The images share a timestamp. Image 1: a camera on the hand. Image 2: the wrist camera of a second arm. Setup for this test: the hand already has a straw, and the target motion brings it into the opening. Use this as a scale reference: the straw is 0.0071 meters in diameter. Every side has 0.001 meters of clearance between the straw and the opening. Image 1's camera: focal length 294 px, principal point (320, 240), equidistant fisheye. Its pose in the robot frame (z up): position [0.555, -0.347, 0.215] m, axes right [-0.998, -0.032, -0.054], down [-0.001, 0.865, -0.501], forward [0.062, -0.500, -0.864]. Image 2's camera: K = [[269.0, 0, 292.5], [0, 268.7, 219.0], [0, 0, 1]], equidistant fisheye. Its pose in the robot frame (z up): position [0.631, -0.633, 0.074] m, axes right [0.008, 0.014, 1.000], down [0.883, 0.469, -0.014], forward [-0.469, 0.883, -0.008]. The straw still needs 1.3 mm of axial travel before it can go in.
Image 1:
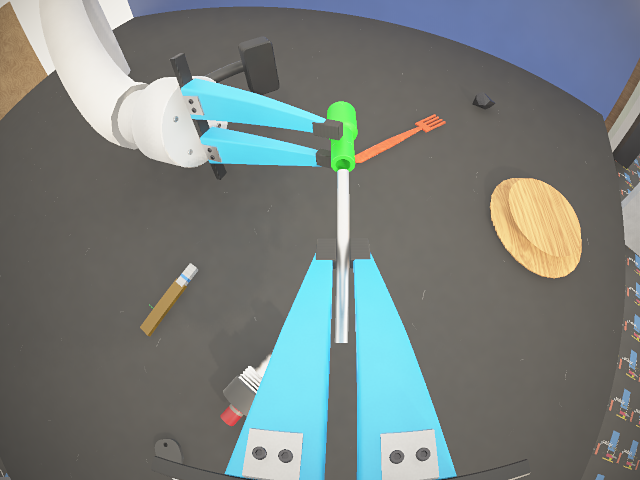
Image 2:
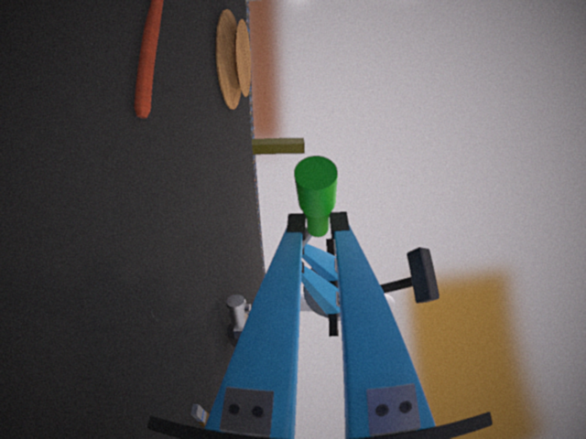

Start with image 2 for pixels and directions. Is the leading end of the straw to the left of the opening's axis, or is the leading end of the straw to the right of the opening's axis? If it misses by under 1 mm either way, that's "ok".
left
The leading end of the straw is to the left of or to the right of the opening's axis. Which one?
left
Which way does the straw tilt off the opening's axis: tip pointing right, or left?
right
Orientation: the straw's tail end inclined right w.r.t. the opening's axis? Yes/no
no
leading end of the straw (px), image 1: (343, 171)
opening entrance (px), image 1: (343, 164)
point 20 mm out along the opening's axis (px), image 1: (343, 188)
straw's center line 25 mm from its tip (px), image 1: (343, 210)
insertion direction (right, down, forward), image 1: [0.04, -0.82, 0.57]
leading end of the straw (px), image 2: (311, 228)
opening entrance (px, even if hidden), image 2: (318, 227)
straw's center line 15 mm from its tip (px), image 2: (305, 238)
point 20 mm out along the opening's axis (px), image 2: (318, 239)
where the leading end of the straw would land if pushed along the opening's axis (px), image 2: (311, 228)
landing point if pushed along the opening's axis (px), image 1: (343, 170)
